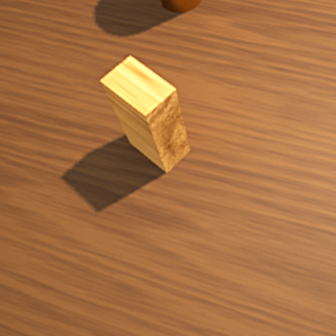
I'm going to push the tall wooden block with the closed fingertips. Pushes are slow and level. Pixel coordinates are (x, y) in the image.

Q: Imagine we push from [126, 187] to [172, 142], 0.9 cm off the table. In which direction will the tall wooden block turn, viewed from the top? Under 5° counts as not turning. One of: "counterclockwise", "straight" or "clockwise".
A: counterclockwise
